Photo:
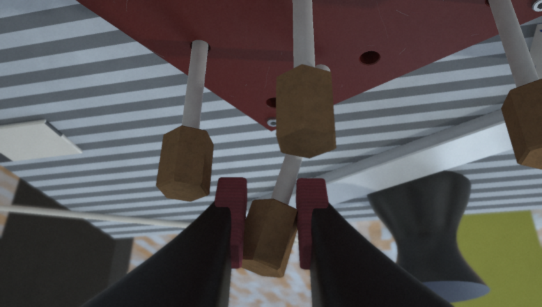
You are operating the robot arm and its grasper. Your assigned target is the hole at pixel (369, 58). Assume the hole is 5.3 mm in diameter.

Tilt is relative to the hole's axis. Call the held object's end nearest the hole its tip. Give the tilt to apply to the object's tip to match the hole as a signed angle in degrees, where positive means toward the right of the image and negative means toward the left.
-16.2°
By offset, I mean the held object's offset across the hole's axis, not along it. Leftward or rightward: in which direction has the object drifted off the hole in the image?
Leftward
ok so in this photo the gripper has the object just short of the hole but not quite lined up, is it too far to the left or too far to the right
too far to the left
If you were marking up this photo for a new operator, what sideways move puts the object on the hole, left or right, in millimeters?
Right, 13.0 mm
